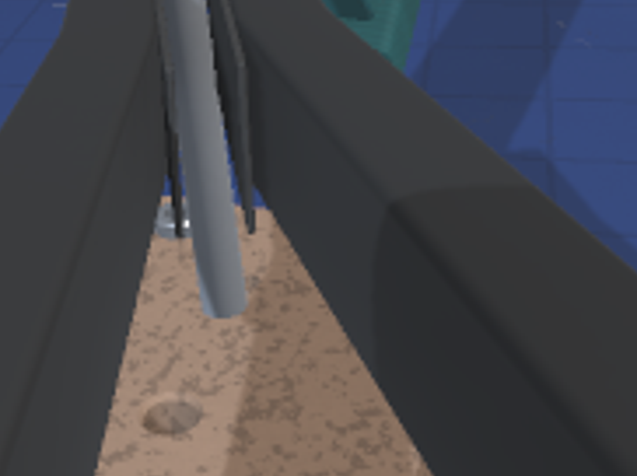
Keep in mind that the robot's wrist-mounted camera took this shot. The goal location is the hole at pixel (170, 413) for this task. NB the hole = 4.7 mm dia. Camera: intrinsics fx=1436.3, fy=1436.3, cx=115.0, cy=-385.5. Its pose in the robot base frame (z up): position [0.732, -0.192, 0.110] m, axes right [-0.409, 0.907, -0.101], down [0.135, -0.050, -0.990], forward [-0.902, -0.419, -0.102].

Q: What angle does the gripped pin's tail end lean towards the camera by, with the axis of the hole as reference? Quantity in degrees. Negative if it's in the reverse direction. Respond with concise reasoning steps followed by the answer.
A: Tip at (224, 305)
20 mm back along its center line: (193, 85)
If it were straight, that would be at (202, 86)
The difference has a component of 3.0 px further from the camera
At about 5.02 px/mm, that's 3.0 / 5.02 = 0.6 mm
Its tail end leans asin(0.6 / 20) = 2° that way, so its tip points nearer to the camera
=> -2

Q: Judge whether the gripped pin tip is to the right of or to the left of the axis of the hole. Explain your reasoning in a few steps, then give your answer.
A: Tip at (224, 305), hole at (170, 413)
Gap along the axis ≈ 5.8 mm
Pushed straight in, it lands at (230, 367)
Its miss has a component of 64.3 px to the right
Scale that way ≈ 11.62 px/mm
Offset = 64.3 / 11.62 = 5.5 mm
=> Right

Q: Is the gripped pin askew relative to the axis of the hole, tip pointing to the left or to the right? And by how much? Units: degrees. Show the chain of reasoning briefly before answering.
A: Tip at (224, 305)
20 mm back along its center line: (193, 85)
If it were straight, that would be at (202, 86)
The difference has a component of 8.8 px to the left
At about 11.59 px/mm, that's 8.8 / 11.59 = 0.8 mm
Its tail end leans asin(0.8 / 20) = 2° that way, so its tip points to the right
=> 2° right

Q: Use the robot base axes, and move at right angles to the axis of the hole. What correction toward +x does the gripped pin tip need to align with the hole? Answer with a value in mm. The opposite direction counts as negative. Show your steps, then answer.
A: Move to the right ≈ -5.5 mm, along [-0.42, 0.91, 0.00]
Move further from the camera ≈ -5.3 mm, along [-0.91, -0.42, 0.00]
x: -5.5 × -0.42 + -5.3 × -0.91 = 7.1 mm
=> +7.1

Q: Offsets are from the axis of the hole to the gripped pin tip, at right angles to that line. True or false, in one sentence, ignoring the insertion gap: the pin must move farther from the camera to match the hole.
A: False, it must not move farther from the camera.

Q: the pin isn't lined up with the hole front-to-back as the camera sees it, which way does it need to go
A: forward, toward the camera

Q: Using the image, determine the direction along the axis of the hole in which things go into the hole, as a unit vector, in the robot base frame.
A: [0.00, 0.00, -1.00]

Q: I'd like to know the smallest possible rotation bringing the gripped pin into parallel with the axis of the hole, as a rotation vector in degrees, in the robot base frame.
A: [-3, 1, 0]

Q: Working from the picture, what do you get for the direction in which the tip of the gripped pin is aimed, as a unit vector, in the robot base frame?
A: [0.01, 0.05, -1.00]
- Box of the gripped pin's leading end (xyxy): [201, 292, 247, 318]
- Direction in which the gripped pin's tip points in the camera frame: [0.14, 0.99, 0.07]
